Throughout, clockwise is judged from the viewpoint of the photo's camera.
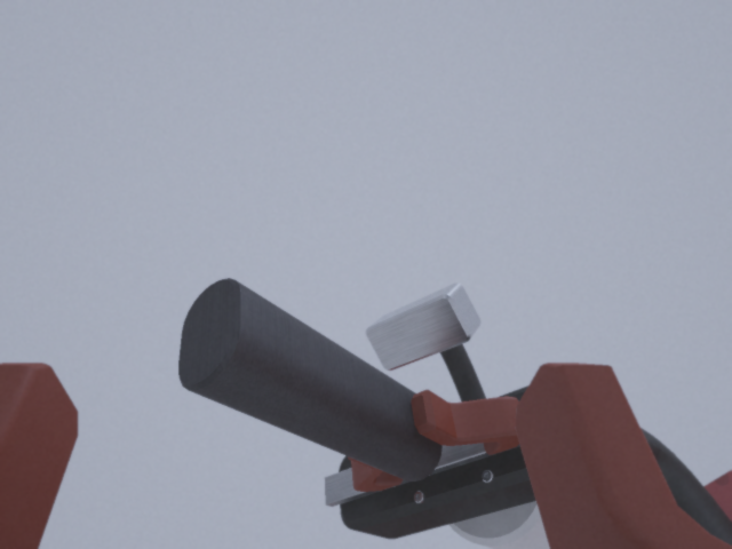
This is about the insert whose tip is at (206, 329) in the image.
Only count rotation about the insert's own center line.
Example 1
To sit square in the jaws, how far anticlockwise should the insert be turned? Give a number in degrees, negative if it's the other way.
-6
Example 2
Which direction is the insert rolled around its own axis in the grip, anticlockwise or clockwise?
anticlockwise
